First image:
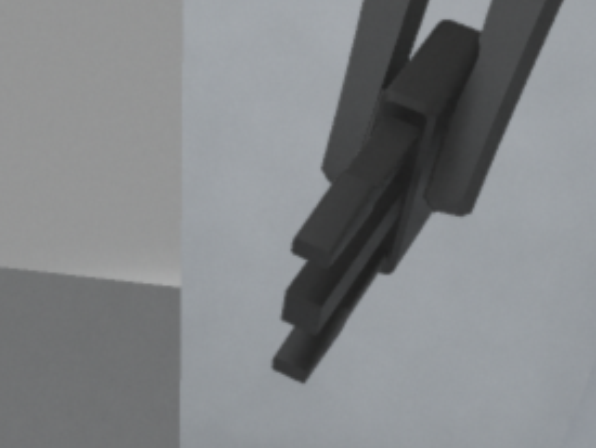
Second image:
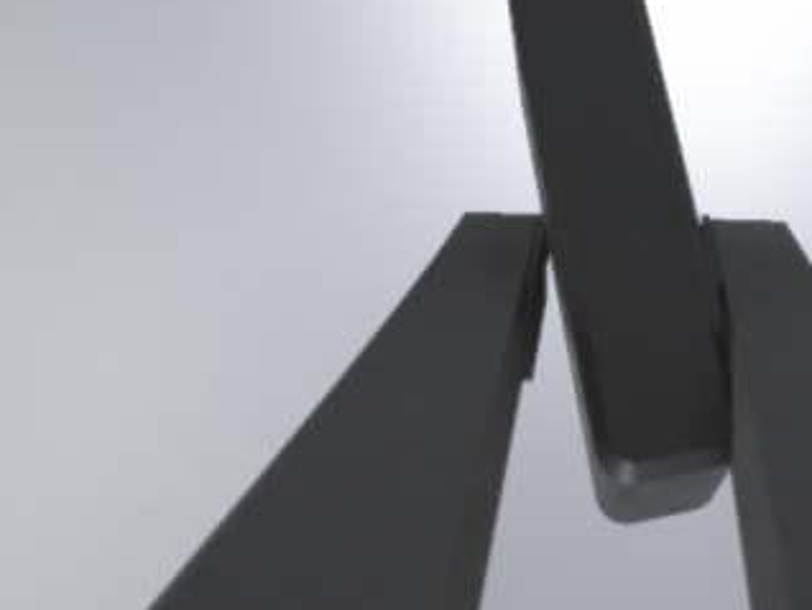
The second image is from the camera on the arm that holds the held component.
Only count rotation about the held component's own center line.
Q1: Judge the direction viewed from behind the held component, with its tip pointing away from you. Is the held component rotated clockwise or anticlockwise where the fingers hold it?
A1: anticlockwise
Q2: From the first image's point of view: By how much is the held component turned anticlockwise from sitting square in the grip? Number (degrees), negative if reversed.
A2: -13
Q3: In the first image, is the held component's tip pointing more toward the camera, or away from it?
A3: toward
